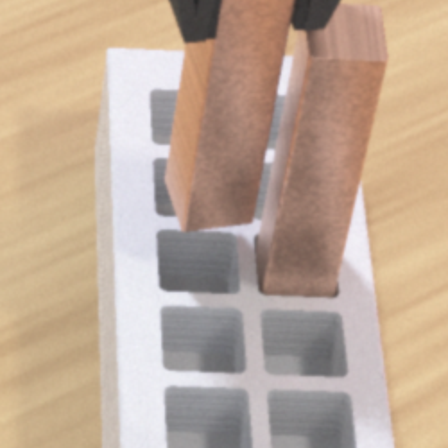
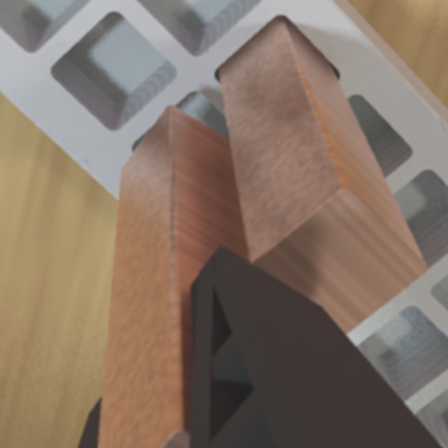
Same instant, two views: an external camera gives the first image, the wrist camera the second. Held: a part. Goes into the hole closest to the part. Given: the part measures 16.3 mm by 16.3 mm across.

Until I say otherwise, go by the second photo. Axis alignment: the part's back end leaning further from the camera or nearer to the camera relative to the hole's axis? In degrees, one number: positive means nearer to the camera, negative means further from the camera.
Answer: 0

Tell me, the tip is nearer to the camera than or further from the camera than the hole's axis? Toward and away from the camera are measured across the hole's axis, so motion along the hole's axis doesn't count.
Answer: Nearer

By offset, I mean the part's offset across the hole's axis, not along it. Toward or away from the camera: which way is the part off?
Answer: Toward the camera

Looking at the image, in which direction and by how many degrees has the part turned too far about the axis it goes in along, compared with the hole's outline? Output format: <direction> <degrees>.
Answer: counterclockwise 12

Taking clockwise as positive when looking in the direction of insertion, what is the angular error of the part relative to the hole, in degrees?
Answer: -12°
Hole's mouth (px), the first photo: x=198, y=261
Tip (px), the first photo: x=208, y=200
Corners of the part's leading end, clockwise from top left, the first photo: x=163, y=177, x=234, y=169, x=254, y=224, x=182, y=233
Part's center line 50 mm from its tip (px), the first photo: x=236, y=38
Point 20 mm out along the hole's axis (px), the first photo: x=208, y=201
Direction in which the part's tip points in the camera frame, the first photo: [-0.09, 0.72, 0.68]
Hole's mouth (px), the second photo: x=193, y=149
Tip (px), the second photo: x=181, y=161
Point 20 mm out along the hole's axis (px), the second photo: x=196, y=193
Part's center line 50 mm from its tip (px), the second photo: x=188, y=310
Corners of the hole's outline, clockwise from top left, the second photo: x=127, y=148, x=195, y=87, x=258, y=150, x=191, y=208
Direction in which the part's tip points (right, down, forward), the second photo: [-0.02, -0.35, 0.94]
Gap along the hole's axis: 15 mm
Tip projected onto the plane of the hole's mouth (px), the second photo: x=179, y=129
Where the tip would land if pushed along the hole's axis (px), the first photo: x=201, y=245

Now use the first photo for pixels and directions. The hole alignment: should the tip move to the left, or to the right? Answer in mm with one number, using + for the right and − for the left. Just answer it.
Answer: 0

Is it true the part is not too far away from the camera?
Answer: No
